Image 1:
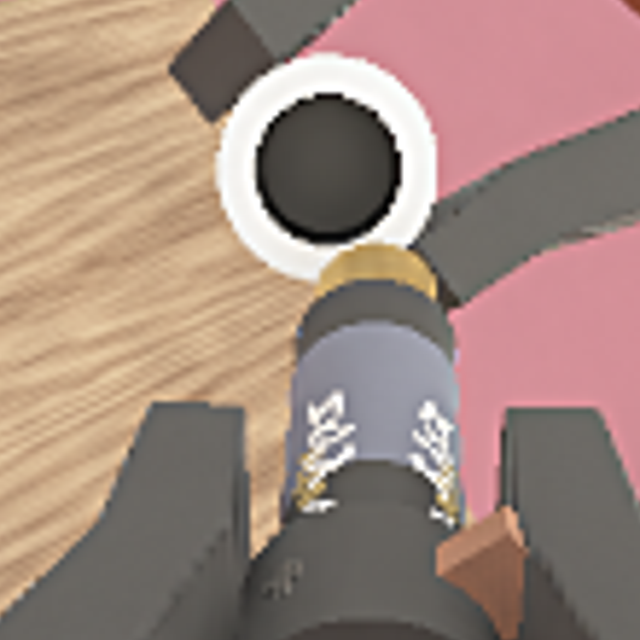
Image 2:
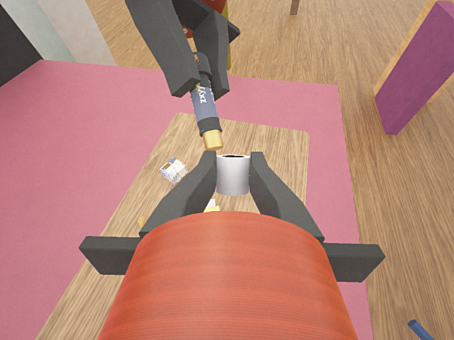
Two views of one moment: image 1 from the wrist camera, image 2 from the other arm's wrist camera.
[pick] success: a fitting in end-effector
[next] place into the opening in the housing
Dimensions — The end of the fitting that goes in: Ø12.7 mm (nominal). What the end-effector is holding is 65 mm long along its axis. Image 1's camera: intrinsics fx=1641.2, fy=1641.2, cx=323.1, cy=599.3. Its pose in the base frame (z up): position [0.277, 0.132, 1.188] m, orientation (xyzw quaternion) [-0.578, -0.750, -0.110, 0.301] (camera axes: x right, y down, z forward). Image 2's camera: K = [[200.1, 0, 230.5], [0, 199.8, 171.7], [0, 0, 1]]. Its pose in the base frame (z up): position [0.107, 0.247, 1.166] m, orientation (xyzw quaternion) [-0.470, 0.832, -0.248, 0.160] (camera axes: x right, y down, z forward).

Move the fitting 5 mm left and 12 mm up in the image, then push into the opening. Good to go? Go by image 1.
Not yet. Tilt the fitting's back end 22° up in the image, pivoting on its tip. Then make that move, and slide it straight in.
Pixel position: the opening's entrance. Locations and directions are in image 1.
[327, 171]
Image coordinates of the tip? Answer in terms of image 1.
[375, 295]
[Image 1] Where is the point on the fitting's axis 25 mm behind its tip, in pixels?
[373, 428]
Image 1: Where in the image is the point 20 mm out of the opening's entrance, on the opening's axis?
[327, 182]
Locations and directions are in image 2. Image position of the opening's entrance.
[233, 156]
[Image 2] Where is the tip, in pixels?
[214, 148]
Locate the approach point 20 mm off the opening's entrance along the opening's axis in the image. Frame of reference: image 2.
[234, 125]
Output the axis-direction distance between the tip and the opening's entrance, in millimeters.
4
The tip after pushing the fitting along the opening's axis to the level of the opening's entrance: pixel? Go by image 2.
[214, 155]
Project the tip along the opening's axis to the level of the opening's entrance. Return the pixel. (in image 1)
[374, 290]
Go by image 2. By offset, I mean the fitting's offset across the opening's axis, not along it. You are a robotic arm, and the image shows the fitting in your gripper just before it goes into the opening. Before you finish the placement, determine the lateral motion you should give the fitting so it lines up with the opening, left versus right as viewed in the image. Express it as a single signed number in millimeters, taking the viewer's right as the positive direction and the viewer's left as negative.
+12 mm
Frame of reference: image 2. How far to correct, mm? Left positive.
-12 mm
